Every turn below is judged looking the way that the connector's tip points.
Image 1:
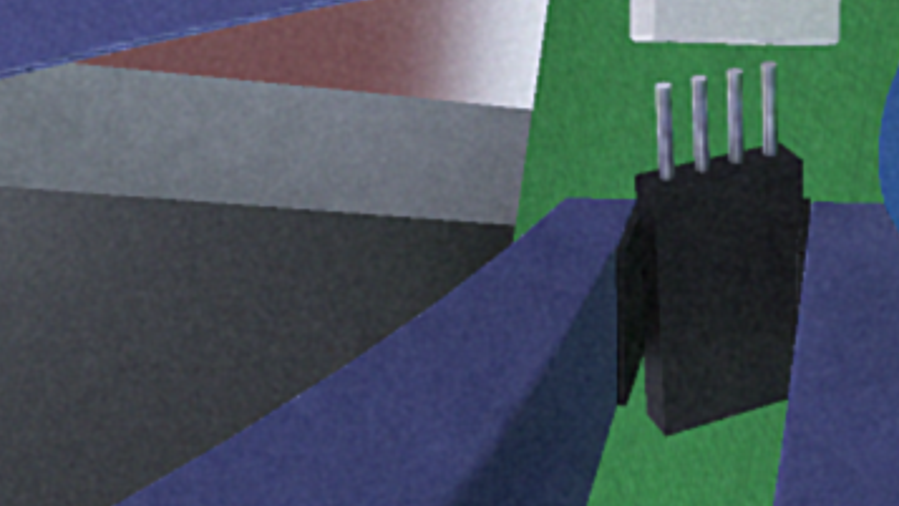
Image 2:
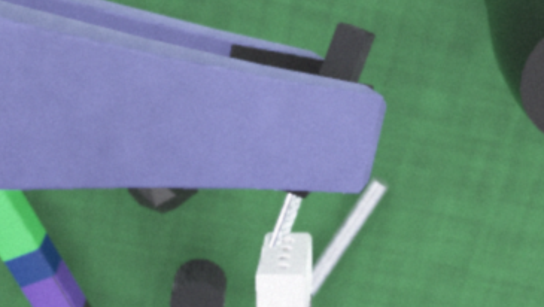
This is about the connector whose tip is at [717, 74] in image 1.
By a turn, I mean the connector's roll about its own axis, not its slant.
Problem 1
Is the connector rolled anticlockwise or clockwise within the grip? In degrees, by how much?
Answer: Clockwise, 29.7°
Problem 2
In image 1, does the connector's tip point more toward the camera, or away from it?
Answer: Toward
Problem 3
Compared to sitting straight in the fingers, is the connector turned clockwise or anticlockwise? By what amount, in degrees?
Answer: Clockwise, 29.7°
